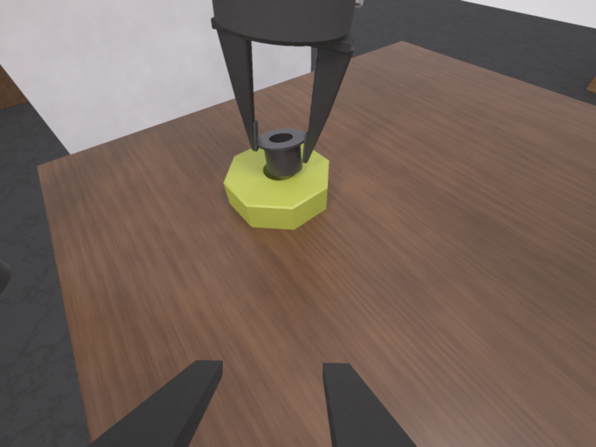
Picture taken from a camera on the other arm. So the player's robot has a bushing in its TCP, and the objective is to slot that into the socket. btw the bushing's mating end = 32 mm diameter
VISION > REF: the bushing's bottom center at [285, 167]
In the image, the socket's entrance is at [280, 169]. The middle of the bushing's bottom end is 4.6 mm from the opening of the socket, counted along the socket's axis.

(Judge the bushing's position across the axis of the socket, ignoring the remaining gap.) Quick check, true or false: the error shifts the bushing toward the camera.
True
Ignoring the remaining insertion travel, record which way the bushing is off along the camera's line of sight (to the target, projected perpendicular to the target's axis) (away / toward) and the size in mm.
Toward, 4.5 mm
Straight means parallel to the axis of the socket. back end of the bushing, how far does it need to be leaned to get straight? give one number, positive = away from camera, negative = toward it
-12°
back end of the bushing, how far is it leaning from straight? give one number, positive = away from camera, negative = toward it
+12°
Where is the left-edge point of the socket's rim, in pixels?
[262, 170]
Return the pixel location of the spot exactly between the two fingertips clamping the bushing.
[279, 155]
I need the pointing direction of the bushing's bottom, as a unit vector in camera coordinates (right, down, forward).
[0.09, 0.78, 0.62]
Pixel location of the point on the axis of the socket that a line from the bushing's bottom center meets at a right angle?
[279, 165]
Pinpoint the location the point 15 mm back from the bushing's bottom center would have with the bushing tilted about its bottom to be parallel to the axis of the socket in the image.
[283, 154]
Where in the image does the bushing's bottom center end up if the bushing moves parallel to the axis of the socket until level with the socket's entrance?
[285, 171]
